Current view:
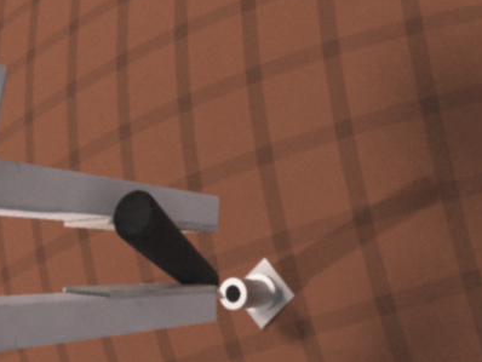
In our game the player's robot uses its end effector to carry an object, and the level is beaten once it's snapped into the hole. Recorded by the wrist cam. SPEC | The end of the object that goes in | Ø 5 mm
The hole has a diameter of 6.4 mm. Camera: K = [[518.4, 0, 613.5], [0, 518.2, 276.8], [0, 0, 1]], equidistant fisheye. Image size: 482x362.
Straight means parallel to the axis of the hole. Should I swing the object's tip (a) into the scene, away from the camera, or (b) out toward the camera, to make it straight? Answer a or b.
b

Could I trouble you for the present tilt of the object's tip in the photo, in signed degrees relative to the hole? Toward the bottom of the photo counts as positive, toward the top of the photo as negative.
+9°

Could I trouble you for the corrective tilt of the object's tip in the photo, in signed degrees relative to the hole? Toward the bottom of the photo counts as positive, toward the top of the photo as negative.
-9°

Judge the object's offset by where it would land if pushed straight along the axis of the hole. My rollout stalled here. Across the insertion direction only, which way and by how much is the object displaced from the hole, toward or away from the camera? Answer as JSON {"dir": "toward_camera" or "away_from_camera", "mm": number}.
{"dir": "toward_camera", "mm": 2.8}

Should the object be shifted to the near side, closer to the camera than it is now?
No

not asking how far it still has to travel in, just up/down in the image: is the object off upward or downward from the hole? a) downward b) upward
a

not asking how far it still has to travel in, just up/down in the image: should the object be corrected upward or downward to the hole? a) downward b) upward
b

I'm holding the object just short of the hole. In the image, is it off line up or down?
down
